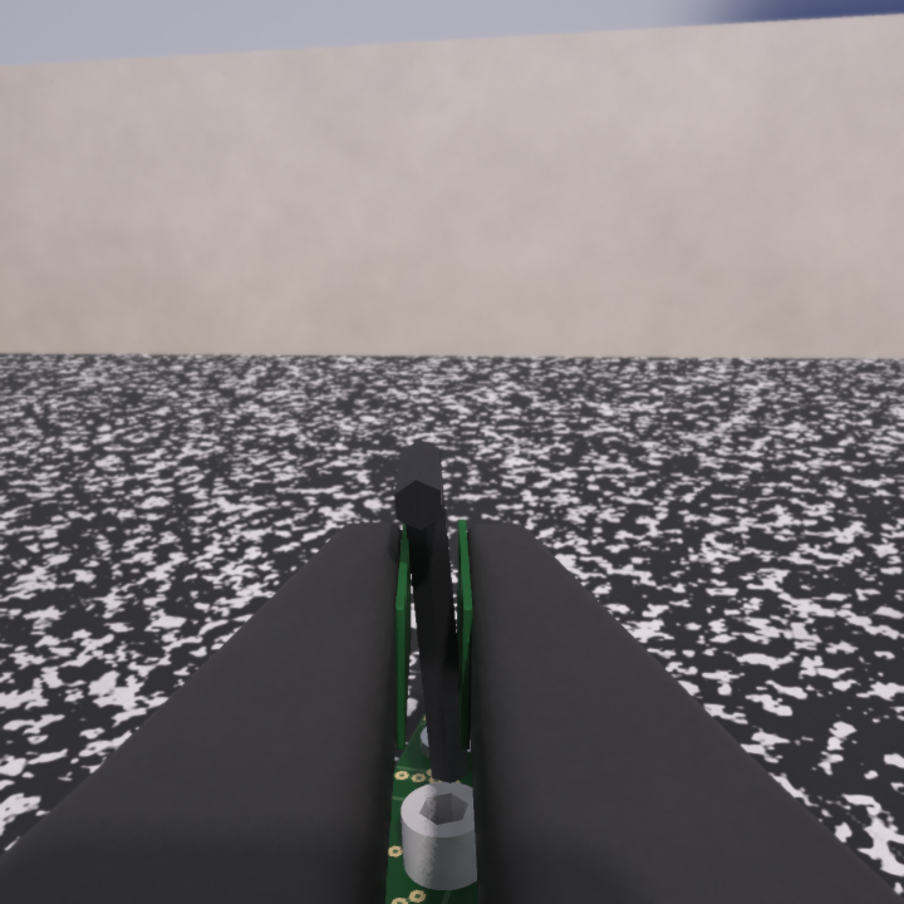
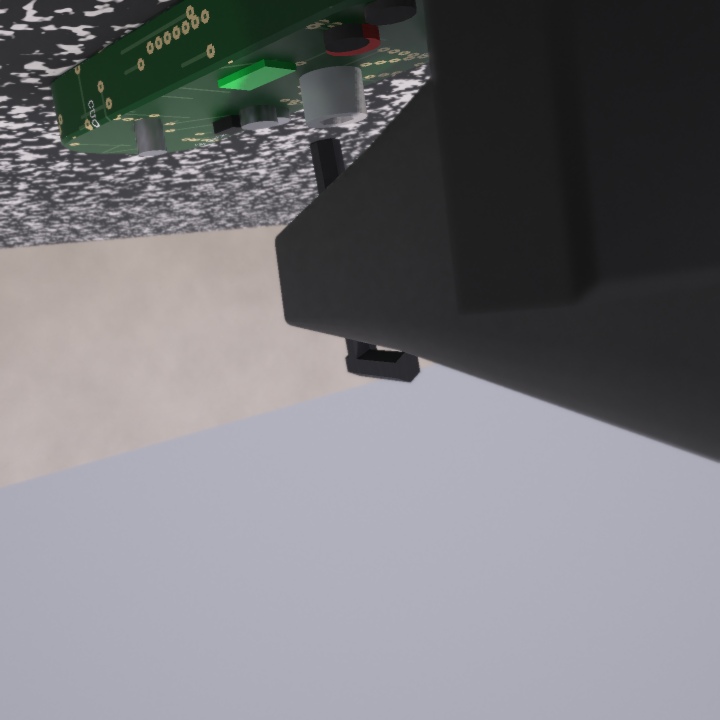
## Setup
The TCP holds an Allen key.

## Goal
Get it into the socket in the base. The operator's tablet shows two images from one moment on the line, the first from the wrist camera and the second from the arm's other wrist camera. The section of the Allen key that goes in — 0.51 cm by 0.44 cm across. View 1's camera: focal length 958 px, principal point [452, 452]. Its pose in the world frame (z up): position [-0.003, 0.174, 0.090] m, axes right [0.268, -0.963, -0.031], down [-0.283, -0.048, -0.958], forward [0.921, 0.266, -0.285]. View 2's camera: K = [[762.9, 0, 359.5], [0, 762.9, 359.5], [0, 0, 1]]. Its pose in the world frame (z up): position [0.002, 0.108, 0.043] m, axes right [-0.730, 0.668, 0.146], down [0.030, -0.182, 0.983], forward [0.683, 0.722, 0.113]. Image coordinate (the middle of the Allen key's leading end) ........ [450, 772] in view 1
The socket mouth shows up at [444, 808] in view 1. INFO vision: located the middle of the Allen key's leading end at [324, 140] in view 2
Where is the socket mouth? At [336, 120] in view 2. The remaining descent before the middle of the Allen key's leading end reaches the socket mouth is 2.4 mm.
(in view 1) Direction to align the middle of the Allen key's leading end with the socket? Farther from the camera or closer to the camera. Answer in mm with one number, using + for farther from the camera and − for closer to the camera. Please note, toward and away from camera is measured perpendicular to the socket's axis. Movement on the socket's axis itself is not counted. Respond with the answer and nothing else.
-3.4
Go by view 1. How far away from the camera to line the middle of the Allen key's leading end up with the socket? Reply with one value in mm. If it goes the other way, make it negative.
-3.4
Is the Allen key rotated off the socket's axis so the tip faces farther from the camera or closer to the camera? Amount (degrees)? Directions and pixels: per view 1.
2 degrees closer
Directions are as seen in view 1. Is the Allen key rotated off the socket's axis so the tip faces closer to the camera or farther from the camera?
Closer
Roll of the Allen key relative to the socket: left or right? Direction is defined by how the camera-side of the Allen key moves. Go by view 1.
Right
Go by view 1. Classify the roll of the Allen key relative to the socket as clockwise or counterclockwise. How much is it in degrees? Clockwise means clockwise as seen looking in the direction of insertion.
16 degrees counterclockwise
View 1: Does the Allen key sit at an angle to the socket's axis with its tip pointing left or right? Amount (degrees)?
3 degrees right
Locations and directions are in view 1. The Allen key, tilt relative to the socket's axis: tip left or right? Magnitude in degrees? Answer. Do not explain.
3 degrees right
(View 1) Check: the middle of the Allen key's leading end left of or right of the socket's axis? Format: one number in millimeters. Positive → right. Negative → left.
+0.9
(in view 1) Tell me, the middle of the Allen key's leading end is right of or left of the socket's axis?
Right
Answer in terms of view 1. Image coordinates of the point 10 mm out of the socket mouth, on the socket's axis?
[441, 733]
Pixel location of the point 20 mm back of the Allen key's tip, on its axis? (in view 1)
[435, 618]
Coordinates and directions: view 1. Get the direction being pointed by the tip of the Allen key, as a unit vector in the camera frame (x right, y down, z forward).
[0.08, 0.96, 0.26]
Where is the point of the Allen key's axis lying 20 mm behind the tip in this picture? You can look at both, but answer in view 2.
[346, 260]
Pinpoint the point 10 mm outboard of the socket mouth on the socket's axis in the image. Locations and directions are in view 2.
[345, 182]
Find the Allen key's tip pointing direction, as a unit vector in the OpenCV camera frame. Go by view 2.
[-0.18, -0.97, -0.16]
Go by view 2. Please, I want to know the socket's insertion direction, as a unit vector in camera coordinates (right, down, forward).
[-0.15, -0.98, -0.11]
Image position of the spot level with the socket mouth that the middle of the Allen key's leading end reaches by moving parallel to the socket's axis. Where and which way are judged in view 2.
[322, 125]
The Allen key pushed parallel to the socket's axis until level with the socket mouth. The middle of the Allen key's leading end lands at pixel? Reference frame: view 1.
[451, 790]
